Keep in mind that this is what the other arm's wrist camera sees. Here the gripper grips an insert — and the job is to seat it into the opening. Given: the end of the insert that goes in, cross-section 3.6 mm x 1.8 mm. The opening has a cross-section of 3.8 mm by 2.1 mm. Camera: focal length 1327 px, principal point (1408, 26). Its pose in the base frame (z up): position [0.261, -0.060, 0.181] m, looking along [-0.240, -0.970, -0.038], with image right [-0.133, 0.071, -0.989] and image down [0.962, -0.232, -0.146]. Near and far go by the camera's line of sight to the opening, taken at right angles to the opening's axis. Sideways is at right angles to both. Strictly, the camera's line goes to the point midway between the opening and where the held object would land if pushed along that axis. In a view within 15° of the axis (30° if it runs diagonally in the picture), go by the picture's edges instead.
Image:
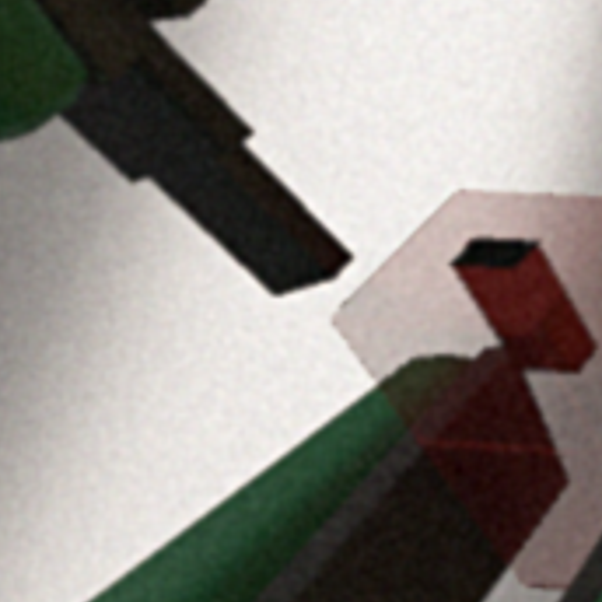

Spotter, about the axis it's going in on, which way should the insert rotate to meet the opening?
Clockwise

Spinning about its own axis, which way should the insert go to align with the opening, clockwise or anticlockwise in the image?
It should go clockwise.

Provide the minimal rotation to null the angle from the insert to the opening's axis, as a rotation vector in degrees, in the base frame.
[-11, -9, -1]

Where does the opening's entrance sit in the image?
(494, 252)

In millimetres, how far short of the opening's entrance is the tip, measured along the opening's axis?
0.6 mm

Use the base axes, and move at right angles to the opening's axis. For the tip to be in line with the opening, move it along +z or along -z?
-z

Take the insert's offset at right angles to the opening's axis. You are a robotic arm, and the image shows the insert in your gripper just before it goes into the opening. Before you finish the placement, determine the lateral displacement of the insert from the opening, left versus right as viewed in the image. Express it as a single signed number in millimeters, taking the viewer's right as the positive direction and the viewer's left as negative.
-6.8 mm

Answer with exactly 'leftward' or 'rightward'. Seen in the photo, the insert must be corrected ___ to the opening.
rightward

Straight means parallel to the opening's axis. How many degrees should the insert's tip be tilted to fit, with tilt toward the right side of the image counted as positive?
-8°

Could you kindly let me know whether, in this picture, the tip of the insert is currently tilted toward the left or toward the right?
The tip is tilted toward the right.

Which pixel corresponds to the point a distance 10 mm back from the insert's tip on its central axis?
(165, 129)

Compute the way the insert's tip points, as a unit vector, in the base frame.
[0.61, -0.68, -0.41]

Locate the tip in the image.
(316, 278)

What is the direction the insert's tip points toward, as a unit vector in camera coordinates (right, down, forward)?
[0.28, 0.80, 0.53]

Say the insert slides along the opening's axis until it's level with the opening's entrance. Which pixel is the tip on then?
(322, 286)

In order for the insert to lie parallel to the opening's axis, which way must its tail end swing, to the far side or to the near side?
Near side

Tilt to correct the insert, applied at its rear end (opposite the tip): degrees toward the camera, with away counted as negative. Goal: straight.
12°
